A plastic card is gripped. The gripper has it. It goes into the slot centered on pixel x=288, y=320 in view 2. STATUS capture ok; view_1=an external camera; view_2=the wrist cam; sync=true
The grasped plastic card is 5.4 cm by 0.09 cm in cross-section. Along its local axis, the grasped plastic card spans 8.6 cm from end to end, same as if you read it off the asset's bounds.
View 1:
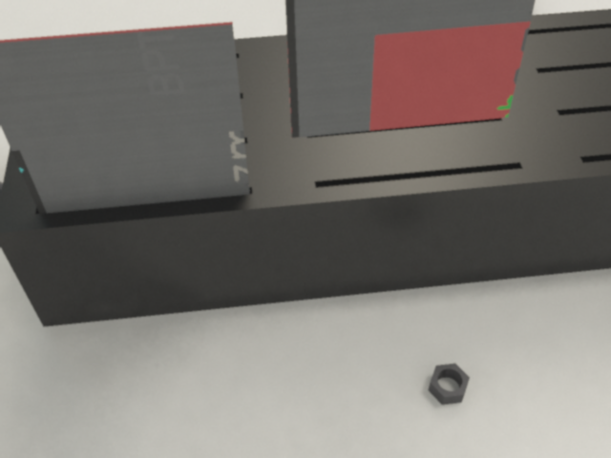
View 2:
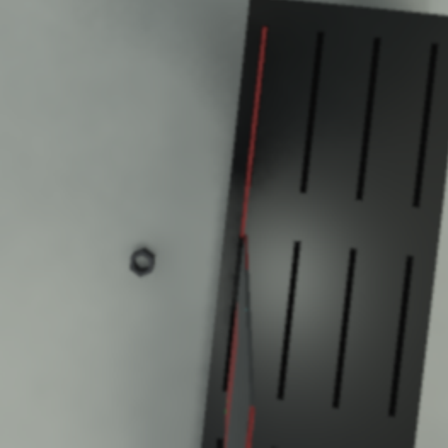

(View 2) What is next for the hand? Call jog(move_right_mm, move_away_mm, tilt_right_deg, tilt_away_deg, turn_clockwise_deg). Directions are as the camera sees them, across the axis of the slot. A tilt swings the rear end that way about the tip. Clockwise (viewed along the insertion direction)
jog(17.0, 8.2, -3, 0, 0)
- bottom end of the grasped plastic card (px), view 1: (400, 126)
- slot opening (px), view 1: (404, 126)
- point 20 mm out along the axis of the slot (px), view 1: (412, 69)
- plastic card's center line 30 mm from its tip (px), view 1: (410, 20)
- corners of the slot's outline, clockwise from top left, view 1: (305, 132), (500, 114), (502, 120), (306, 138)
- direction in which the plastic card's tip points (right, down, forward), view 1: [0.03, 0.66, 0.75]
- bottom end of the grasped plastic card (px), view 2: (236, 319)
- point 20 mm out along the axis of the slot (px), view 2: (291, 352)
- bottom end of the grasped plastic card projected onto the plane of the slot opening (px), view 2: (239, 295)
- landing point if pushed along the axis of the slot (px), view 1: (394, 174)
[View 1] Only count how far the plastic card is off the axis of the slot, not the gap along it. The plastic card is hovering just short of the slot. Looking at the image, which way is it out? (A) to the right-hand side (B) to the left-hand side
B
